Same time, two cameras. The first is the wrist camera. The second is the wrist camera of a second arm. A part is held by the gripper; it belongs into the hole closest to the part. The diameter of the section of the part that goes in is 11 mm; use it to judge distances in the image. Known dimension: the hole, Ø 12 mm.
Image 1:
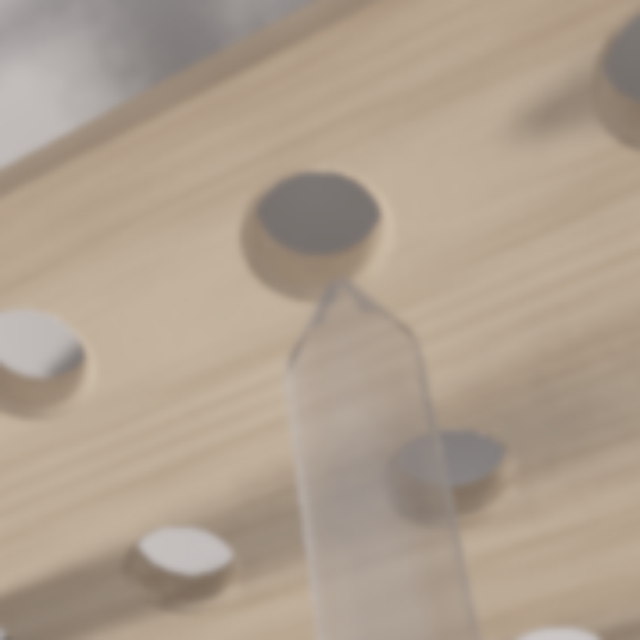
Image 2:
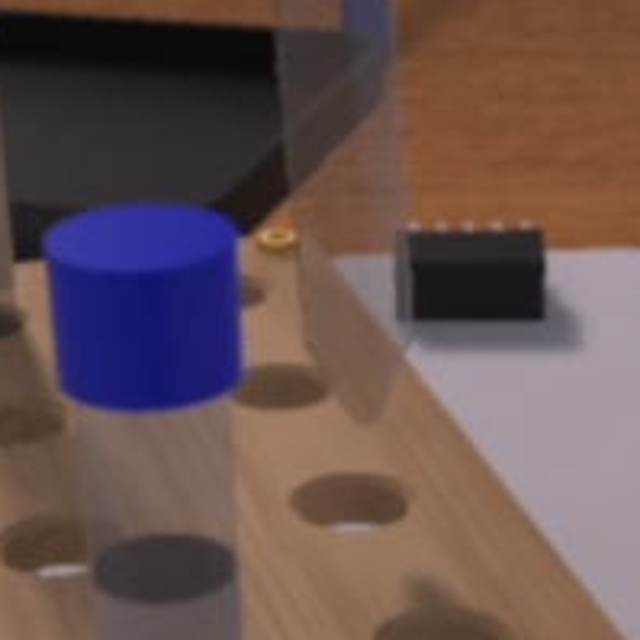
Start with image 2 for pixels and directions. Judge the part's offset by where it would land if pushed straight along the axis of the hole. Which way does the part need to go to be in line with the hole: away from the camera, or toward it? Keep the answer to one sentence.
It needs to go away from the camera.
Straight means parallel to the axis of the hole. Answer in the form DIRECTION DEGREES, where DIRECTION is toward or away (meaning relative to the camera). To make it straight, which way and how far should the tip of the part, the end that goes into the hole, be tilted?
toward 8
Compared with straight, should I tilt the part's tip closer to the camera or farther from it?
Closer to the camera.
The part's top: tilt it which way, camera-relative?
Away from the camera.
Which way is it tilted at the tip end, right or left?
right
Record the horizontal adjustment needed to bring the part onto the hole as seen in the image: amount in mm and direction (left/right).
1.4 mm left
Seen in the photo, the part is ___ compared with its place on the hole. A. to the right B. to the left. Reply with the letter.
A
